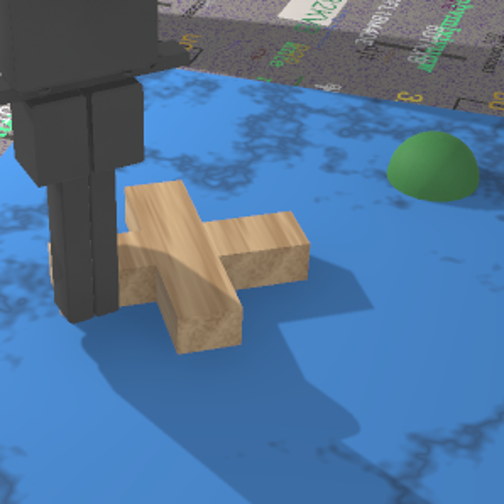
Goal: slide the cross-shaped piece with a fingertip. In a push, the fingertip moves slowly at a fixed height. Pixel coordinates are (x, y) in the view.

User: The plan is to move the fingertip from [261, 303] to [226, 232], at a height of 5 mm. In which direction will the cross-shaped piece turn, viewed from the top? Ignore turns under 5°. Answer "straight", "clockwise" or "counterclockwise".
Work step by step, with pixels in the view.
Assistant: In the view, it goes mostly up.
The center of mass is at [179, 261]. Projected to the push's height, it's at [179, 271].
The push's line passes right of the center of mass.
Pushing up, right of the center of mass, turns it counterclockwise.
Answer: counterclockwise
